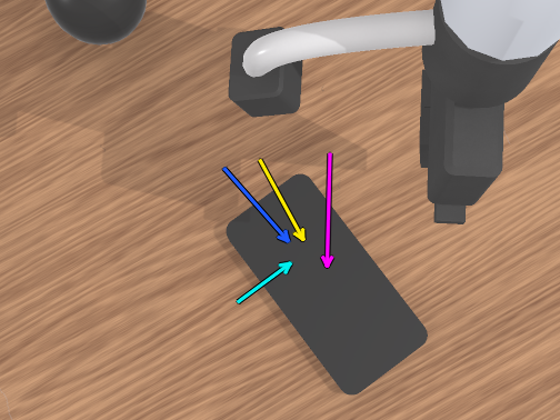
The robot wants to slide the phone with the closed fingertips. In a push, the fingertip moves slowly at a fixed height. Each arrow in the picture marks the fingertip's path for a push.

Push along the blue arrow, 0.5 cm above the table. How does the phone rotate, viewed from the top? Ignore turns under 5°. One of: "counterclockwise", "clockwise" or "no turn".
no turn
